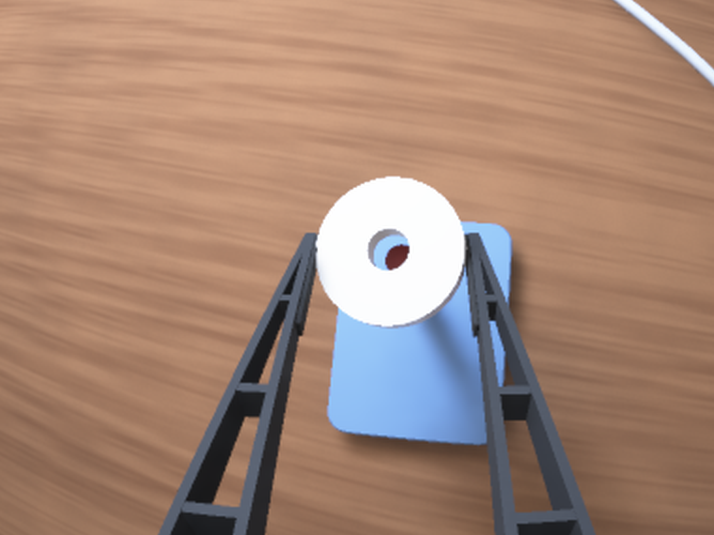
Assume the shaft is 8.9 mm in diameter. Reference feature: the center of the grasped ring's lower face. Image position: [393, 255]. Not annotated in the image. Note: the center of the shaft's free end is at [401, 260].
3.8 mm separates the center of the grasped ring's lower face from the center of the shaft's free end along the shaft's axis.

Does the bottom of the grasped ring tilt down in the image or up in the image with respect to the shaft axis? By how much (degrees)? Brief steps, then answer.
Bottom at [393, 255]
10 mm back along its center line: [385, 246]
If it were straight, that would be at [389, 246]
The difference has a component of 0.2 px down in the image
At about 3.83 px/mm, that's 0.2 / 3.83 = 0.1 mm
Its top leans asin(0.1 / 10) = 1° that way, so its bottom points up in the image
Final answer: 1 degree up
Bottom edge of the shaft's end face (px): [401, 275]
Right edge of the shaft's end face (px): [417, 259]
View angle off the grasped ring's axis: 18 degrees
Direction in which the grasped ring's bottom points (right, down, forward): [0.17, 0.26, 0.95]
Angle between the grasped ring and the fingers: 51 degrees
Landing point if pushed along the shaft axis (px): [395, 258]
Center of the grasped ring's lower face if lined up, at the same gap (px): [399, 256]
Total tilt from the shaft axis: 5 degrees
